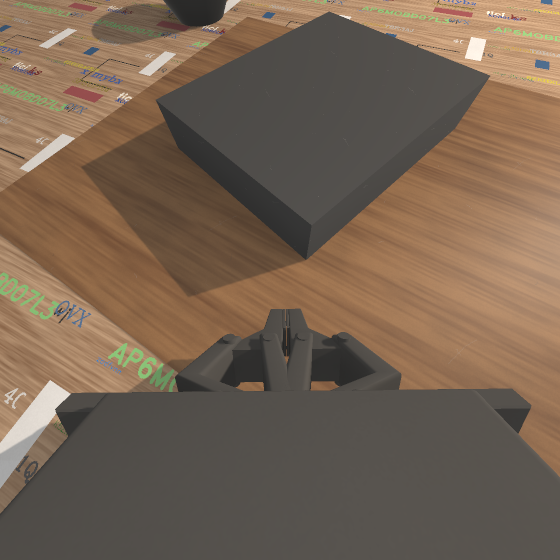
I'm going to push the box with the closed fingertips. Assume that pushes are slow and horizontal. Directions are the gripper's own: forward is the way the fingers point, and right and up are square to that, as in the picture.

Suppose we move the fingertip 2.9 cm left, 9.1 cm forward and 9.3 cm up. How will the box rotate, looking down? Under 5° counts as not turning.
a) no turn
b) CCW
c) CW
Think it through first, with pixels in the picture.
The push goes from (285, 322) to (242, 146).
In the picture, it goes mostly up.
The center of mass is at (319, 115). Projected to the push's height, it's at (320, 108).
The push's line passes left of the center of mass.
Pushing up, left of the center of mass, turns it clockwise.
Answer: c
